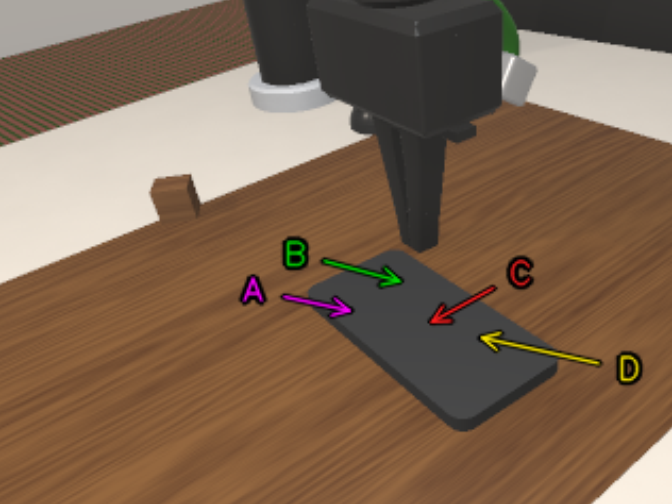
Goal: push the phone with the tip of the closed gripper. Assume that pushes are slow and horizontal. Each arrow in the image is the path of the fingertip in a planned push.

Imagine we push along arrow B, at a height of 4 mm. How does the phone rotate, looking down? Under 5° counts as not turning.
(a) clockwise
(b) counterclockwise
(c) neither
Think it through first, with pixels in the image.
The push goes from (324, 261) to (399, 281).
In the image, it goes mostly right.
The center of mass is at (423, 326).
The push's line passes above the center of mass.
Pushing right, above the center of mass, turns it clockwise.
Answer: a
